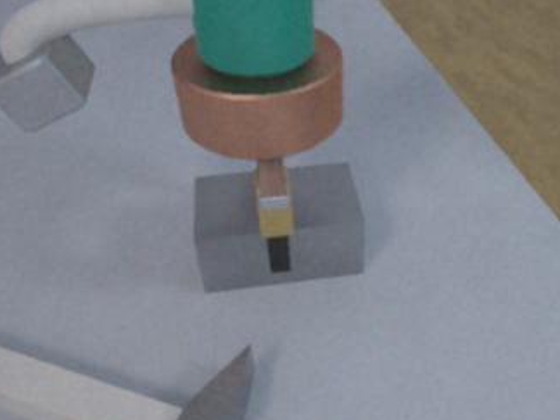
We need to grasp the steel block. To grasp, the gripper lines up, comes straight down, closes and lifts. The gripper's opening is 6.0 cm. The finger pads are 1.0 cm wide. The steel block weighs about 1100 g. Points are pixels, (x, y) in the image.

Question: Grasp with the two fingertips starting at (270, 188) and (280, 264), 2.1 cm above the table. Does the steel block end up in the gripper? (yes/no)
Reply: yes
